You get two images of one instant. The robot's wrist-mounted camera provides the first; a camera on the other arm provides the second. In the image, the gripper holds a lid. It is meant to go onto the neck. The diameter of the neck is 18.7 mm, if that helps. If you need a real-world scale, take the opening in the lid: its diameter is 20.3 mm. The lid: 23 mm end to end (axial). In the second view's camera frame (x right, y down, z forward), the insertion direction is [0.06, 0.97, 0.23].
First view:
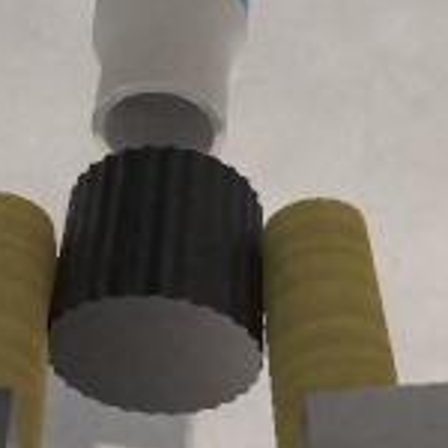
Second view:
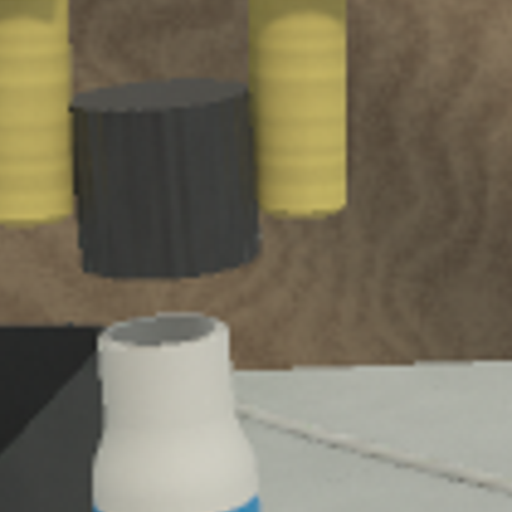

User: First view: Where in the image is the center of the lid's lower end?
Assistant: (166, 213)
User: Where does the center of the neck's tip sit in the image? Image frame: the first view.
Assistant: (158, 133)
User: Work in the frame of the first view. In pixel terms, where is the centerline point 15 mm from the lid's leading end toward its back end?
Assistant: (157, 303)
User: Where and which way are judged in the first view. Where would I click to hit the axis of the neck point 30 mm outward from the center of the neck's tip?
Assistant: (139, 307)
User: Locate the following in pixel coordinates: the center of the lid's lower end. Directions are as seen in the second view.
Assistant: (171, 258)
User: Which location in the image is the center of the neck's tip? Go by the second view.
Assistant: (162, 330)
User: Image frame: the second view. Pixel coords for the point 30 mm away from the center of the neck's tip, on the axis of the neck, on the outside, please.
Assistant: (145, 125)
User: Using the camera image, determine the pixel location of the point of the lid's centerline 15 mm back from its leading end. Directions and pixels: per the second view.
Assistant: (162, 154)
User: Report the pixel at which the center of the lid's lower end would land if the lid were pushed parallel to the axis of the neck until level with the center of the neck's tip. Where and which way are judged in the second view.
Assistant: (177, 336)
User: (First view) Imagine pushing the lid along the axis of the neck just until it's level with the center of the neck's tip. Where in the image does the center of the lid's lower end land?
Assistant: (171, 153)
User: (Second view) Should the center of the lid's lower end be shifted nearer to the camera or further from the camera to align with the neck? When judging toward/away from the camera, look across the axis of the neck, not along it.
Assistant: Further
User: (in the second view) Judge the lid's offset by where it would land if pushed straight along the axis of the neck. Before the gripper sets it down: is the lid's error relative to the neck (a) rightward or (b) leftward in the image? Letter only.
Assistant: a
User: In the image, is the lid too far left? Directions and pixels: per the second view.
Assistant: No
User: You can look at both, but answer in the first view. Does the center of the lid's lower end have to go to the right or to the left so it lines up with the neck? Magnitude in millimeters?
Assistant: 2.1 mm left
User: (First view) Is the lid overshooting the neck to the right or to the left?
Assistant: right
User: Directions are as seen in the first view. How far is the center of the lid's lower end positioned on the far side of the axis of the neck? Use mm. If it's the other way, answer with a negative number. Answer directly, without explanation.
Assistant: 3.7
